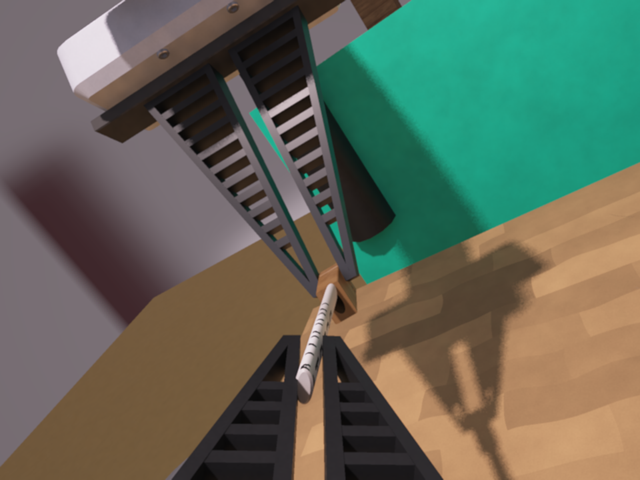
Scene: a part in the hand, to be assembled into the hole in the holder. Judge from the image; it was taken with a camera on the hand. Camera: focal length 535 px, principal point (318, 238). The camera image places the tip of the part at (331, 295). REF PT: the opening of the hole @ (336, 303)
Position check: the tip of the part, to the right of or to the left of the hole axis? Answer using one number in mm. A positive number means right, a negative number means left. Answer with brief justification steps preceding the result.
Tip at (331, 295), hole at (336, 303)
Gap along the axis ≈ 0.4 mm
Pushed straight in, it lands at (331, 294)
Its miss has a component of 5.9 px left
Scale that way ≈ 2.77 px/mm
Offset = 5.9 / 2.77 = 2.1 mm
=> -2.1

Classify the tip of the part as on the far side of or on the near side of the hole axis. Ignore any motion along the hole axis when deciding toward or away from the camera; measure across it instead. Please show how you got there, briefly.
Tip at (331, 295), hole at (336, 303)
Gap along the axis ≈ 0.4 mm
Pushed straight in, it lands at (331, 294)
Its miss has a component of 7.9 px to the near side
Scale that way ≈ 2.61 px/mm
Offset = 7.9 / 2.61 = 3.0 mm
=> Near side

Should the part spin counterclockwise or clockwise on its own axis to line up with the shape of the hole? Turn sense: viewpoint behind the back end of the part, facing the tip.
Counterclockwise

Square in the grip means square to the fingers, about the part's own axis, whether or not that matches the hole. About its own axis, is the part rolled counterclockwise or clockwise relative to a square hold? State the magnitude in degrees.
0°

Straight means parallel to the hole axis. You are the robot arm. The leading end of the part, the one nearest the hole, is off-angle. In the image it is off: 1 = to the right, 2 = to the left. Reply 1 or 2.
1

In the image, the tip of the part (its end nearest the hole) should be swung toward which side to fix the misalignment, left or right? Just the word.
left

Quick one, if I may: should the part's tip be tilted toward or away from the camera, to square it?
Toward

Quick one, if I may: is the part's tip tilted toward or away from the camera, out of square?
Away
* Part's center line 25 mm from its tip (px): (324, 318)
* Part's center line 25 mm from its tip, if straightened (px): (328, 322)
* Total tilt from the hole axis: 4°
